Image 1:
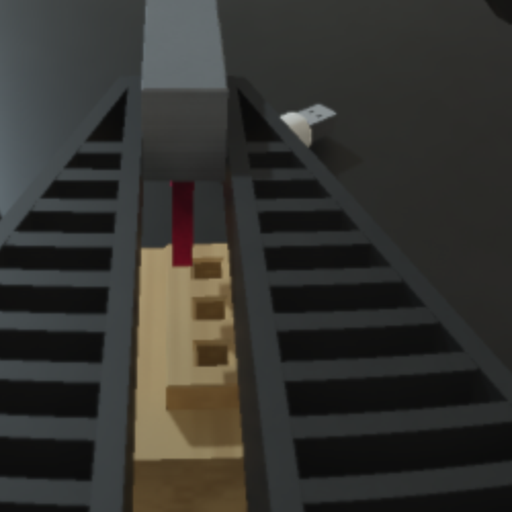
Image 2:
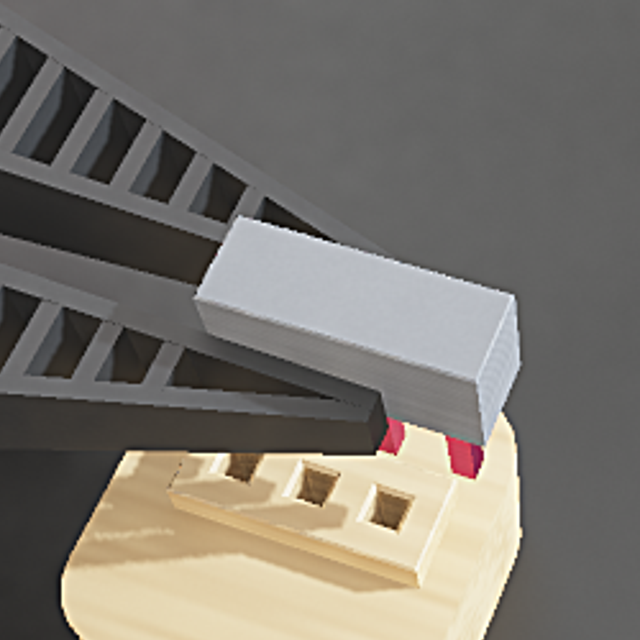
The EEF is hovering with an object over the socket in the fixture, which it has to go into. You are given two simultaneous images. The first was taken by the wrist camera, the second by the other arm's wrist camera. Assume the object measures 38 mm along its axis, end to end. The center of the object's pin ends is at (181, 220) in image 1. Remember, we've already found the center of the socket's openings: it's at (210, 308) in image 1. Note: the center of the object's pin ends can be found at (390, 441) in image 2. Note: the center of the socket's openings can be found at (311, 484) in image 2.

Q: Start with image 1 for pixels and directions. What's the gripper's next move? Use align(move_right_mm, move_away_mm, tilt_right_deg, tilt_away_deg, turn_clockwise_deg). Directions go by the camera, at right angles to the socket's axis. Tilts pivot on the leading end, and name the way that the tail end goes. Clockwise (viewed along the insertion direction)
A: align(5.2, -11.7, -1, 1, 0)
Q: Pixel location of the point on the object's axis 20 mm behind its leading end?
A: (182, 128)
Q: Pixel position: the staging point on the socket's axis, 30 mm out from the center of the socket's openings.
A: (210, 171)
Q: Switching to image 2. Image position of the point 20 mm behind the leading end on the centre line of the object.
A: (372, 370)
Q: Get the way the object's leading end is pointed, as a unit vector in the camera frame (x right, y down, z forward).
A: [0.02, 0.42, 0.91]
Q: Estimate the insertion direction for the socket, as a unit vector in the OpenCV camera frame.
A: [-0.01, 0.44, 0.90]
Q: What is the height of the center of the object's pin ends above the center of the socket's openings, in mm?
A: 12
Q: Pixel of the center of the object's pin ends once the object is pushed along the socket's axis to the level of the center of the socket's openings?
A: (397, 479)
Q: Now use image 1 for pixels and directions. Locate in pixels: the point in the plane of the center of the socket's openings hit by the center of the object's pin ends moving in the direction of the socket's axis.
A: (182, 269)
